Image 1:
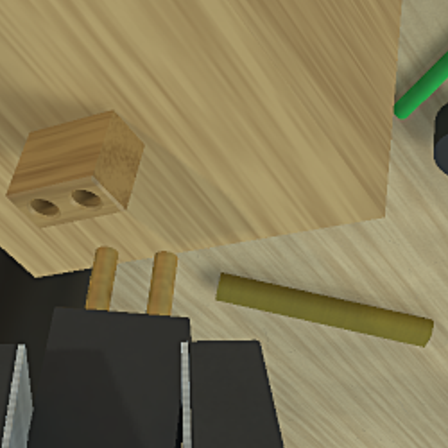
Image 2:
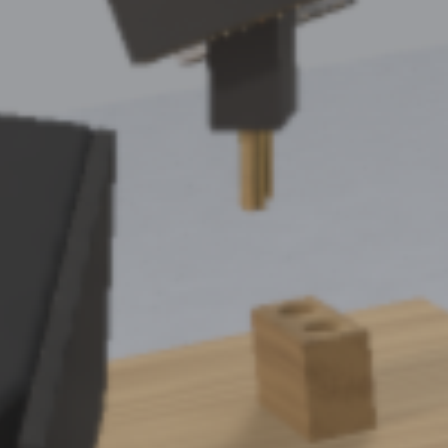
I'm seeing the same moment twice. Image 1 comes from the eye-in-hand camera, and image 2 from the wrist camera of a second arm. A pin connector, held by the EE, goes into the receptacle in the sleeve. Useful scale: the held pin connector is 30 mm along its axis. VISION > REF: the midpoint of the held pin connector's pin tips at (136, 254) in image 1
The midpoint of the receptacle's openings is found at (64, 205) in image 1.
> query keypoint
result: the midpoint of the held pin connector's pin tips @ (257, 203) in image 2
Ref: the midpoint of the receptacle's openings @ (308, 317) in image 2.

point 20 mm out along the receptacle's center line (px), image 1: (24, 324)
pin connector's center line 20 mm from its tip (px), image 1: (113, 398)
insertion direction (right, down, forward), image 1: [0.21, -0.73, 0.66]
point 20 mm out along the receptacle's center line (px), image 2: (294, 159)
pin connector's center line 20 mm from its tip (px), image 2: (252, 48)
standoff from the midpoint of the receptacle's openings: 10.9 mm
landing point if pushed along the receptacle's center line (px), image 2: (265, 284)
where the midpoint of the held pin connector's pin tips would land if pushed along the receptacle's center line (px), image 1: (153, 189)
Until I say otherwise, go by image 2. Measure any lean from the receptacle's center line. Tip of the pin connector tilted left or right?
Left
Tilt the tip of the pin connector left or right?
Right
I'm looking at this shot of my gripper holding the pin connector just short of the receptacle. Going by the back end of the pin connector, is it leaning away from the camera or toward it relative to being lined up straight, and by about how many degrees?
Away from the camera, 4°
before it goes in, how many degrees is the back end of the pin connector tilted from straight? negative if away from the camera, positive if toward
-4°
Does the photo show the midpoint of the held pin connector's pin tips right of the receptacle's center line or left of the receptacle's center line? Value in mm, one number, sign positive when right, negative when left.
-5.1
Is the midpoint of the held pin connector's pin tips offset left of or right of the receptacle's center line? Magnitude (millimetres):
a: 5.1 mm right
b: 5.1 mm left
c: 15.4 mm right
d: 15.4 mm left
b
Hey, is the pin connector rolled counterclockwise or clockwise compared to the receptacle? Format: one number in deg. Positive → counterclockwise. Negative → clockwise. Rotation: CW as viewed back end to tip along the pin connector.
-30
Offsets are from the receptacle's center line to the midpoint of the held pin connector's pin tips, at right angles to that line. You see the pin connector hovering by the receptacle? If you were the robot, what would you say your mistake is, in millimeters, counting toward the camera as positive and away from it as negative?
-15.0 mm
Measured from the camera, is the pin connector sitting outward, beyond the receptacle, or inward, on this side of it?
Outward
